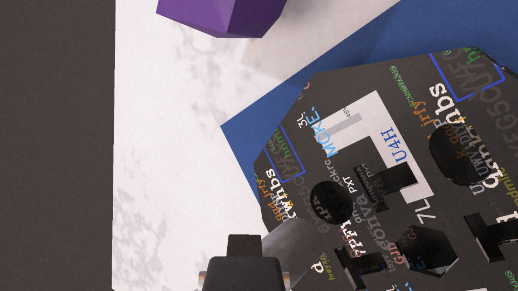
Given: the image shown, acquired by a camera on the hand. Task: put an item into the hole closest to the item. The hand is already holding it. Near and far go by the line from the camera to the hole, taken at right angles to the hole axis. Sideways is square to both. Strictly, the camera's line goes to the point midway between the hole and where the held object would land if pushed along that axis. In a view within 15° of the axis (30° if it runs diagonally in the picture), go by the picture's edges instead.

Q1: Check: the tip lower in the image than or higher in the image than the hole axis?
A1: lower
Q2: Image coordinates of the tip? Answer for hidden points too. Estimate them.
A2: (302, 239)
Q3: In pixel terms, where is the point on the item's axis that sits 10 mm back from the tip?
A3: (289, 250)
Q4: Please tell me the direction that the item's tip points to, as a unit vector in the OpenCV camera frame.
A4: [0.58, -0.21, 0.78]
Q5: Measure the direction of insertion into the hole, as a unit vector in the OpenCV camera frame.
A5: [0.58, -0.21, 0.79]
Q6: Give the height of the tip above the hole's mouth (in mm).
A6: 33.7
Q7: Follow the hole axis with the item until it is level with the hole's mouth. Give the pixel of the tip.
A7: (336, 207)
